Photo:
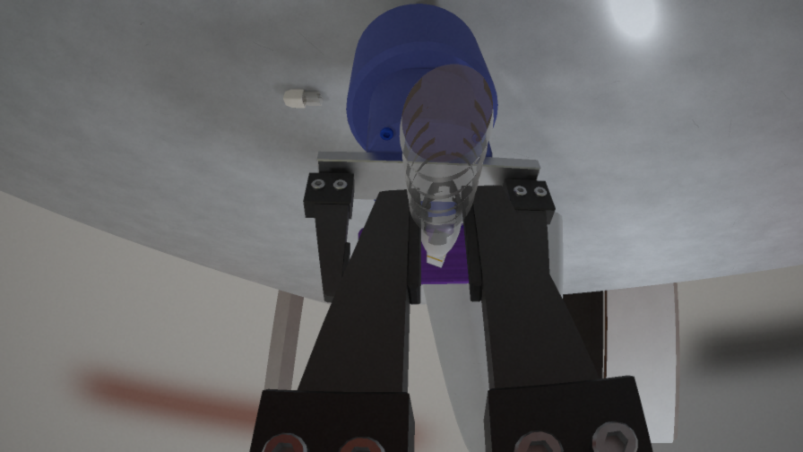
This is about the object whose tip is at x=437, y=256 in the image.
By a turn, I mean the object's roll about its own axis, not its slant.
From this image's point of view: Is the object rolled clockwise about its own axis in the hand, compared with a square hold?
yes
